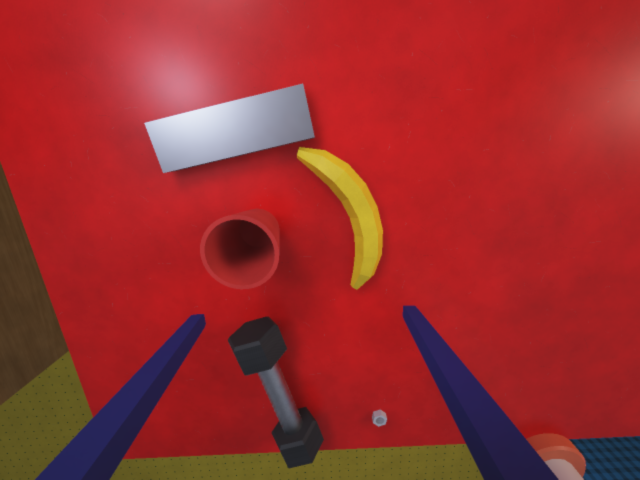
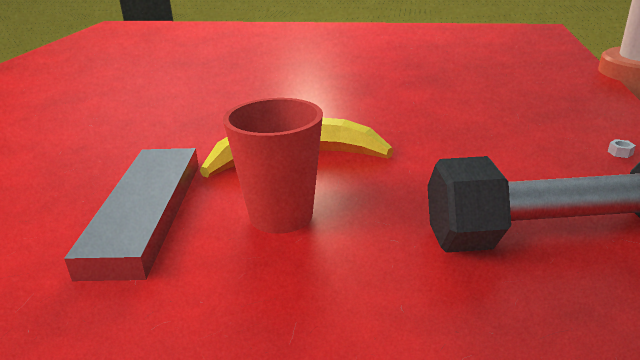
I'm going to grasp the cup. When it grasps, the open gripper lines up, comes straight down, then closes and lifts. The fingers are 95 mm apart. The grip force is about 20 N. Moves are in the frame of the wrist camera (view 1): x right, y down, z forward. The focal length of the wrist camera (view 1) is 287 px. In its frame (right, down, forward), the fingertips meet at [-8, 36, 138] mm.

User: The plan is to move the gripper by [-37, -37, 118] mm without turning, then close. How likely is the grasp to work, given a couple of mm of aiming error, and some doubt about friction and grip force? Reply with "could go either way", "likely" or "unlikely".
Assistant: could go either way
